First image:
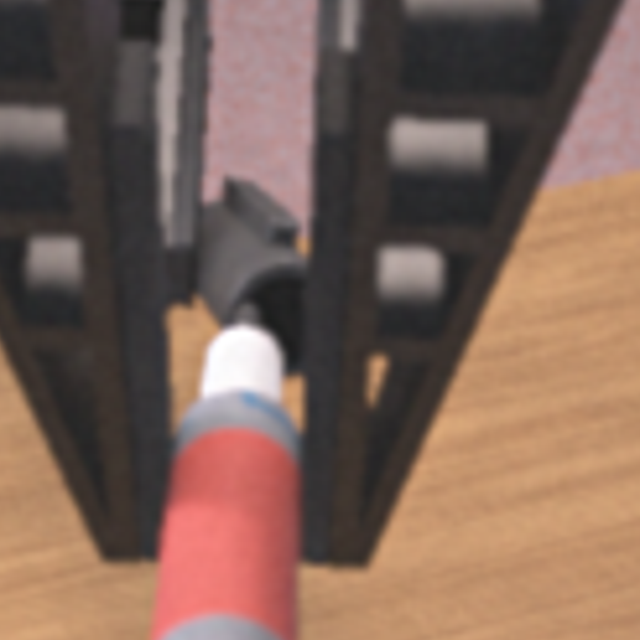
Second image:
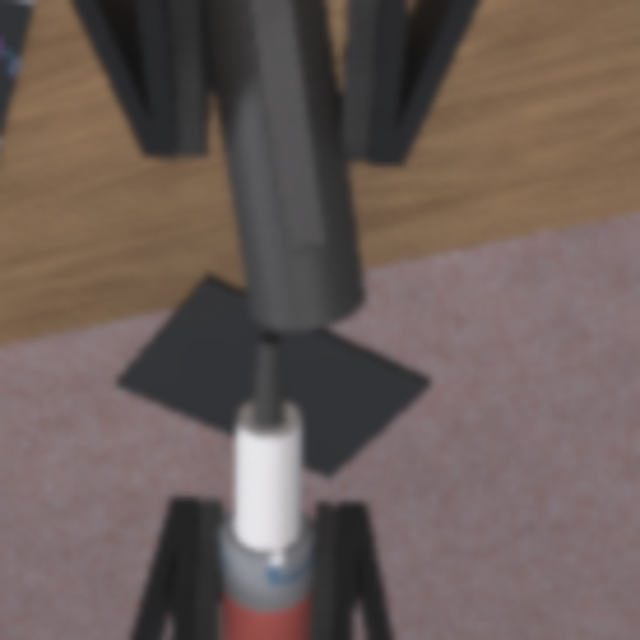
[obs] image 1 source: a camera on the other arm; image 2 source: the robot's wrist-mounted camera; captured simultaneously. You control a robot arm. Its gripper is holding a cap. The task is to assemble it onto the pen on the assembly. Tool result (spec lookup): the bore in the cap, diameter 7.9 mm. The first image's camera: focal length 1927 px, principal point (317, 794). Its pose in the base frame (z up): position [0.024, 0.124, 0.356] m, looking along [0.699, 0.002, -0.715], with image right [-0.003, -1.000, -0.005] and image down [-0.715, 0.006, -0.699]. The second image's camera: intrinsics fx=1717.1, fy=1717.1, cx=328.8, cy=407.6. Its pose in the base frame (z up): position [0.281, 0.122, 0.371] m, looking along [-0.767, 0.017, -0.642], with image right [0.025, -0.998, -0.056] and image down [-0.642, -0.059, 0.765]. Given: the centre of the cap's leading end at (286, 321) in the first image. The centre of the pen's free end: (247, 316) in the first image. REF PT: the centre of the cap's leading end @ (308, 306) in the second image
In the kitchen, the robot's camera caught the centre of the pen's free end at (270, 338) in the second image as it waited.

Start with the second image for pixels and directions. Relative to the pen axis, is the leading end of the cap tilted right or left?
Right

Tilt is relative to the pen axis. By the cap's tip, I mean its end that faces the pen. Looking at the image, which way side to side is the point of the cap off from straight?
Right

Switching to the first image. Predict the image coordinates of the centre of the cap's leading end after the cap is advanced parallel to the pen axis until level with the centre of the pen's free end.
(286, 333)

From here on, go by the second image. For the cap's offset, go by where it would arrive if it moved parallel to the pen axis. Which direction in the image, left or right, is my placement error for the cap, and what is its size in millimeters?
Right, 3 mm

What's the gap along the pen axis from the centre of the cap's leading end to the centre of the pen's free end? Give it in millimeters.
3 mm

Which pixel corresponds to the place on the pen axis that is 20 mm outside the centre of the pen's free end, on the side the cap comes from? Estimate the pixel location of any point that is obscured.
(272, 147)

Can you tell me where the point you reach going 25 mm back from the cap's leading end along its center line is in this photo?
(267, 32)

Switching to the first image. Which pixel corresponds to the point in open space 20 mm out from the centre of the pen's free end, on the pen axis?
(253, 232)

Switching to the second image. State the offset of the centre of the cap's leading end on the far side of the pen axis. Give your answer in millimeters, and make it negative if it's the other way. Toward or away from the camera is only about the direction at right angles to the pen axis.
1

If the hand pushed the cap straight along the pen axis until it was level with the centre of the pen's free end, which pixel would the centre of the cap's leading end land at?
(308, 329)

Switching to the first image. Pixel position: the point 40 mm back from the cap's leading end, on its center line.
(226, 250)

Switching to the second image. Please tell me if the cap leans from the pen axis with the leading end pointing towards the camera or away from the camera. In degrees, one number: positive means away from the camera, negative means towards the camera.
-13

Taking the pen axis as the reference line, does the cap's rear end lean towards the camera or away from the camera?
Away

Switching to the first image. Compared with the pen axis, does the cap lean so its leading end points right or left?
Right
